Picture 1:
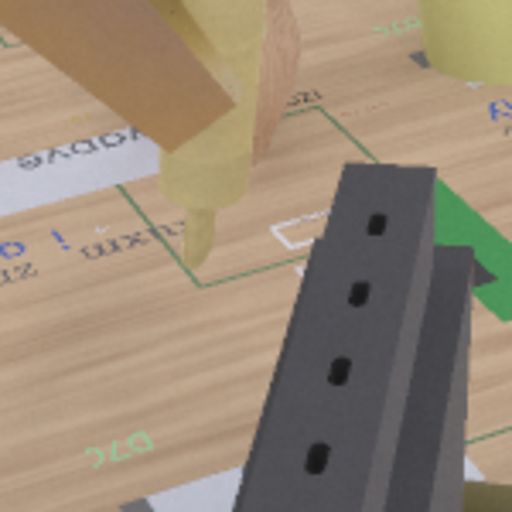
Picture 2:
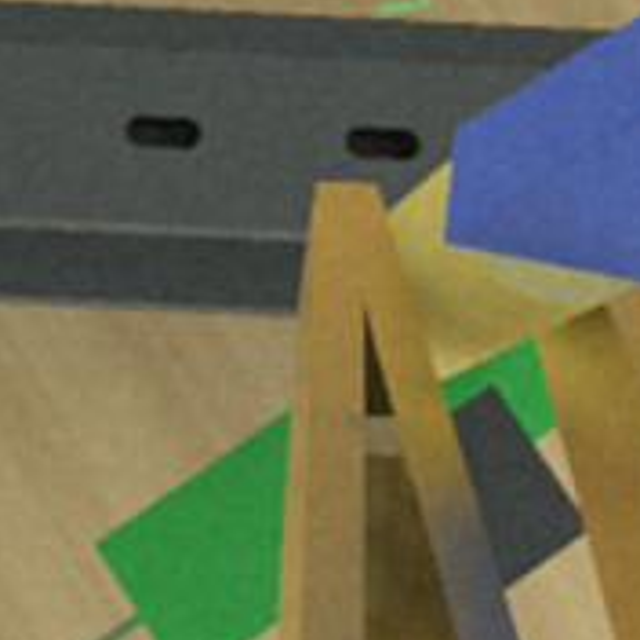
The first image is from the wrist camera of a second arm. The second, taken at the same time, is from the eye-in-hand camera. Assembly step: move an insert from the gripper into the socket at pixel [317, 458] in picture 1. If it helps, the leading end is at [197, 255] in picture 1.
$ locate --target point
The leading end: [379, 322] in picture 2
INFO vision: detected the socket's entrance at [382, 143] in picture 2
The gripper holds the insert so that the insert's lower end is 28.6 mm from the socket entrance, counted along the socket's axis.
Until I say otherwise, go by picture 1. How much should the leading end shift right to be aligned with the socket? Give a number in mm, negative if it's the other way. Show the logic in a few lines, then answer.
Leading end at [197, 255], socket at [317, 458]
Gap along the axis ≈ 28.6 mm
Pushed straight in, it lands at [209, 422]
Its miss has a component of 105.7 px left
Scale that way ≈ 7.04 px/mm
Offset = 105.7 / 7.04 = 15.0 mm
So: +15.0
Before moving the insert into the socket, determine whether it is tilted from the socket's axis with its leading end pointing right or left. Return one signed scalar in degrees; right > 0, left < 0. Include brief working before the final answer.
Leading end at [197, 255]
30 mm back along its center line: [213, 54]
If it were straight, that would be at [182, 49]
The difference has a component of 30.3 px right
At about 8.14 px/mm, that's 30.3 / 8.14 = 3.7 mm
Its rear end leans asin(3.7 / 30) = 7° that way, so its leading end points left
So: -7
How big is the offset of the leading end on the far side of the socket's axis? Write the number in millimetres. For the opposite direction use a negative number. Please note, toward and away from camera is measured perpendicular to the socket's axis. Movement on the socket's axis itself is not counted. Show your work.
Picture 1: leading end at [197, 255], socket at [317, 458]
Picture 2: leading end at [379, 322], socket at [382, 143]
Let g be the gap along the axis, d the offset away from picture 1's camera, and s the offset to the right in picture 1
s ≈ -15.0 mm
In picture 1 it looks 27.5 mm out along the axis: 0.77 g + 0.64 d + 0.03 s = 27.5
In picture 2 it looks -5.6 mm out along the axis: 0.21 g - 0.96 d + 0.18 s = -5.6
Solving: g = 28.6 mm, d = 9.3 mm
So: +9.3
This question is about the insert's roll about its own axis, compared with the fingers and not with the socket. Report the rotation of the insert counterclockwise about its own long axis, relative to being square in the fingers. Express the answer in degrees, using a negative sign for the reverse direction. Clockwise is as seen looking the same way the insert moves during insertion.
-8
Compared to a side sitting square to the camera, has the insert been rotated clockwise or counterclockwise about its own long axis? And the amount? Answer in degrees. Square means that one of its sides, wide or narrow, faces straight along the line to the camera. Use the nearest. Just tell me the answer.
Clockwise, 18°
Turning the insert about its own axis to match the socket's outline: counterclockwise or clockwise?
Counterclockwise
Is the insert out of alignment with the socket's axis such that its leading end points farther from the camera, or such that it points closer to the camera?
Farther
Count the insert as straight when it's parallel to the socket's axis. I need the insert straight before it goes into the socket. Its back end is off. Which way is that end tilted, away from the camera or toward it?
Toward the camera.
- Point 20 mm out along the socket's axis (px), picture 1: [314, 342]
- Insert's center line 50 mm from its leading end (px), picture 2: [550, 212]
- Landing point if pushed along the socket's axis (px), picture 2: [318, 323]
